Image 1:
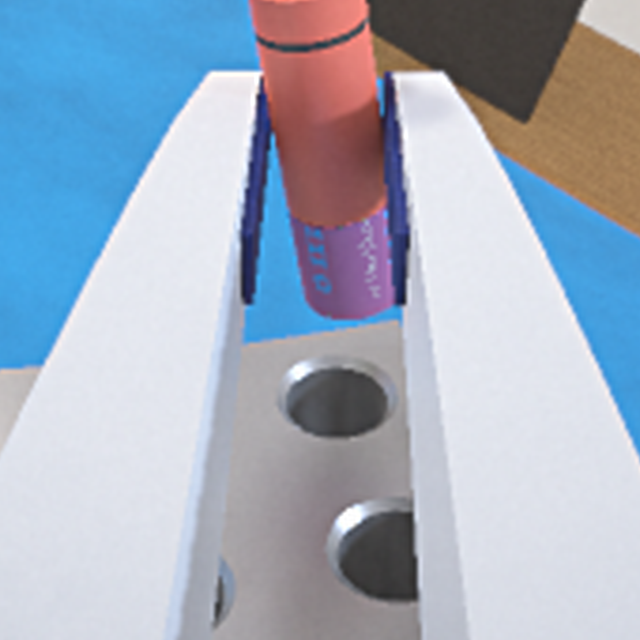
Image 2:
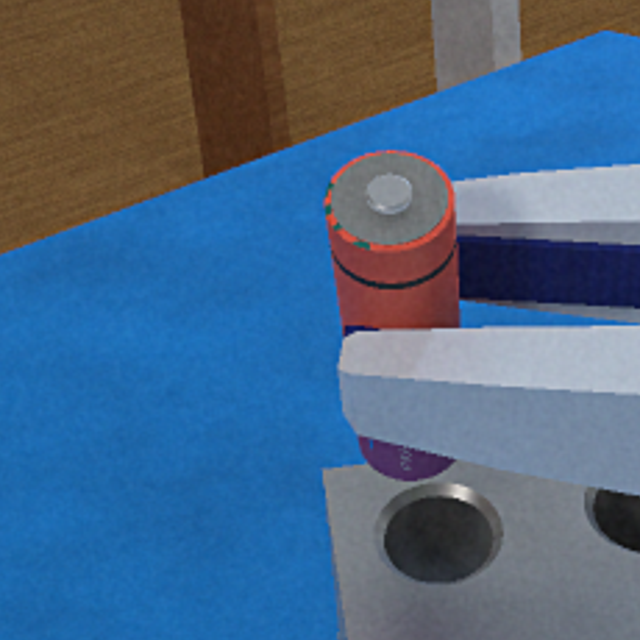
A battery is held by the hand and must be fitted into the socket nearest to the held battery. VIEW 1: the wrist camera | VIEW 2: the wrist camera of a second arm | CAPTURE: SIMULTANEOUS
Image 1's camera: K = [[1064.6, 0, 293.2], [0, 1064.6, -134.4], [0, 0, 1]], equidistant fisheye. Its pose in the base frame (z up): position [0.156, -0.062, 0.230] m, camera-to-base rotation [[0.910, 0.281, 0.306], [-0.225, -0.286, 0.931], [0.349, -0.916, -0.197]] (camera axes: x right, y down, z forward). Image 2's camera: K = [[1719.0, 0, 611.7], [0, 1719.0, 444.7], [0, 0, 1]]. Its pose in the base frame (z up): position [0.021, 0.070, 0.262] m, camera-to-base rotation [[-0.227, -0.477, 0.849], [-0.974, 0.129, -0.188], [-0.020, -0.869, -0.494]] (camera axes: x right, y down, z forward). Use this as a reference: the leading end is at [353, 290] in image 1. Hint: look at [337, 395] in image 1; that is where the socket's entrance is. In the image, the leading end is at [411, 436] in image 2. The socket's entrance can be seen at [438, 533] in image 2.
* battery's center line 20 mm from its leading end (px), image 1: [335, 177]
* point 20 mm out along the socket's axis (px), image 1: [339, 297]
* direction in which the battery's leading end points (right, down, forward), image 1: [0.15, 0.95, 0.28]
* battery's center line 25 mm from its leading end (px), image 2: [401, 329]
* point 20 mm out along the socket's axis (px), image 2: [436, 443]
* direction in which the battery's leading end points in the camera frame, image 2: [-0.05, 0.52, 0.85]
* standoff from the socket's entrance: 18 mm
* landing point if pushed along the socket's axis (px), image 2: [415, 519]
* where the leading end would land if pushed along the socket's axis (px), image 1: [350, 379]
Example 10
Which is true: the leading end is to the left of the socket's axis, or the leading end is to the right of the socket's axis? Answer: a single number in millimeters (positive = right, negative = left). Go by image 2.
-3
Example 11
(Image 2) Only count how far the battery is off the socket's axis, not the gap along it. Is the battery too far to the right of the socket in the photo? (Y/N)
N
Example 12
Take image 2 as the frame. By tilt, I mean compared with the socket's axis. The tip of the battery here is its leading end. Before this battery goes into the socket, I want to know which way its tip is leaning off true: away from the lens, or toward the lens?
Away from the lens
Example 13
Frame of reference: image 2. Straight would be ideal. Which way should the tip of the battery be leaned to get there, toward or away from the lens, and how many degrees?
Toward the lens, 8°
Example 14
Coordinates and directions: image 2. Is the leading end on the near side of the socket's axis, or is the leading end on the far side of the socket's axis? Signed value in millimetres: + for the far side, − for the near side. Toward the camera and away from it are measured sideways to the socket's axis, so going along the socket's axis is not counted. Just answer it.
2
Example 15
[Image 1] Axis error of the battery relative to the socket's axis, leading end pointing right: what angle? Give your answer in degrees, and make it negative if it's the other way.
8
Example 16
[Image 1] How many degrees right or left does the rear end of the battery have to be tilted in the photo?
8° right.
